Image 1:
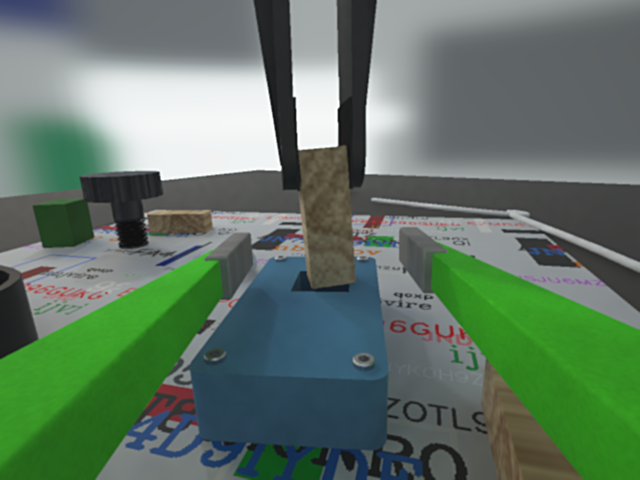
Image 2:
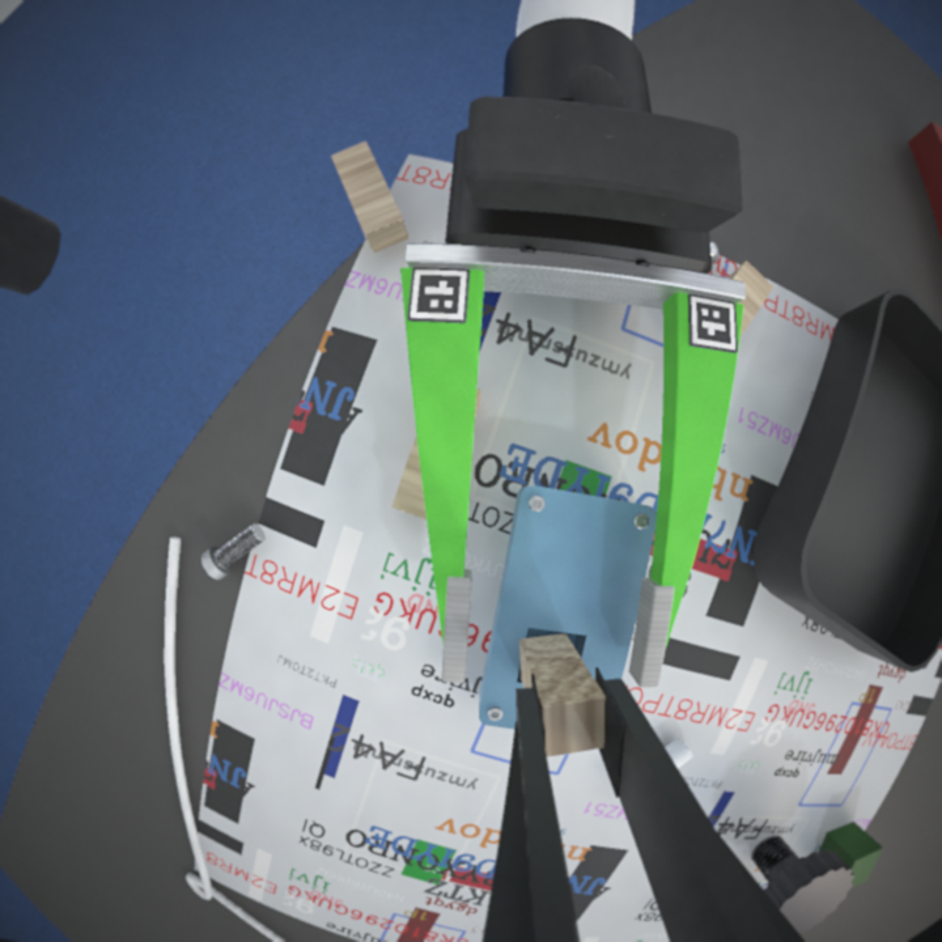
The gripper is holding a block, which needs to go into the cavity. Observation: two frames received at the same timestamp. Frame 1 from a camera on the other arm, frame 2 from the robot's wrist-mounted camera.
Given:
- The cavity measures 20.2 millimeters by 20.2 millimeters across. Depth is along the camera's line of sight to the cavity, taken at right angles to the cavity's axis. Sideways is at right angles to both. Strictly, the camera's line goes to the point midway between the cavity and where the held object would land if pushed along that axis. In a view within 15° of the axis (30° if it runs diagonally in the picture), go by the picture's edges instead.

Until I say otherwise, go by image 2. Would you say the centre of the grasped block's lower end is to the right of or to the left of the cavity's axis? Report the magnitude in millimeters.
Left, 2.3 mm

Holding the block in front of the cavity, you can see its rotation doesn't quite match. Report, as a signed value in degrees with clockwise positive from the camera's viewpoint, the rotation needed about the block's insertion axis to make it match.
+15 degrees

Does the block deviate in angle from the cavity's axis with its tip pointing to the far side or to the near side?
Near side

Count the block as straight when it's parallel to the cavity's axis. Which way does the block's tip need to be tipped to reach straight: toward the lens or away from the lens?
Away from the lens, by 4°.

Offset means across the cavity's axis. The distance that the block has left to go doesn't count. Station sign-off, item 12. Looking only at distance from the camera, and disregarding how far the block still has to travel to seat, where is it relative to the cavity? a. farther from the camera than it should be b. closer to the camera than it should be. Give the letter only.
b

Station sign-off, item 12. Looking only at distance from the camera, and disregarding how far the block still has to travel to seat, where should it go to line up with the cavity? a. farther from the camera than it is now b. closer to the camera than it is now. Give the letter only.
a

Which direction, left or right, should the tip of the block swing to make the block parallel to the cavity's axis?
Right

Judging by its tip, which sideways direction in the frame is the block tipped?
Left
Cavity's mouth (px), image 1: [322, 280]
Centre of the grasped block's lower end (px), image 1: [330, 279]
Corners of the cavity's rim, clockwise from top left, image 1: [299, 270], [350, 271], [348, 292], [290, 291]
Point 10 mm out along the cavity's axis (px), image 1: [321, 254]
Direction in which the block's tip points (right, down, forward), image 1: [0.09, 0.97, 0.22]
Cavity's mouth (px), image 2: [551, 659]
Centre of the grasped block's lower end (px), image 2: [543, 657]
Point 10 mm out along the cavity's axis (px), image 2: [555, 670]
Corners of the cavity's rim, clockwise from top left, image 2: [528, 627], [586, 635], [573, 689], [516, 682]
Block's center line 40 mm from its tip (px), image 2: [569, 715]
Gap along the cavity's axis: 0.9 mm
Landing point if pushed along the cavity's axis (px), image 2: [543, 656]
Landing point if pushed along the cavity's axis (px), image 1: [330, 281]
